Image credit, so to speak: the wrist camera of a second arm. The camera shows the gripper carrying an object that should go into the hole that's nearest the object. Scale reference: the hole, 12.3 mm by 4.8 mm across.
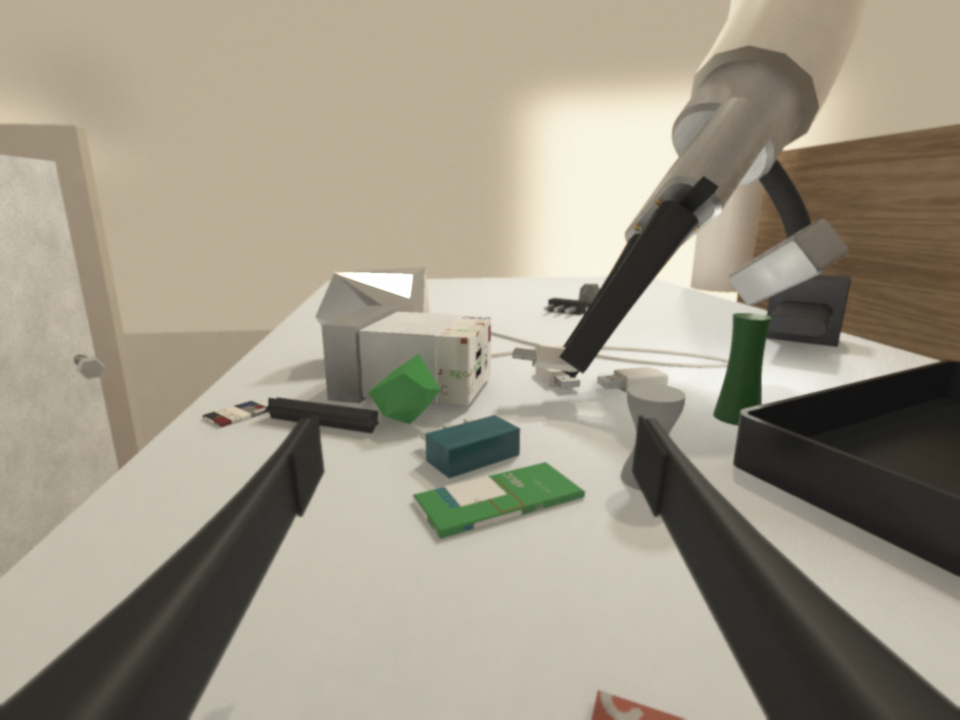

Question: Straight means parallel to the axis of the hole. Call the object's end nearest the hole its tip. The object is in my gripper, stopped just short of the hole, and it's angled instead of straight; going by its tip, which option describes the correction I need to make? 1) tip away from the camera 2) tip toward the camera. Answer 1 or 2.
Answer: 1
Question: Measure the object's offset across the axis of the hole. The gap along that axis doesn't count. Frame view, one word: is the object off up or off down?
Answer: up
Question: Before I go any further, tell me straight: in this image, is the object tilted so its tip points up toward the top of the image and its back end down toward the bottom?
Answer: Yes
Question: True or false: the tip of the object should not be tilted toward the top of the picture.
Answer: True
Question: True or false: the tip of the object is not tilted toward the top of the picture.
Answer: False
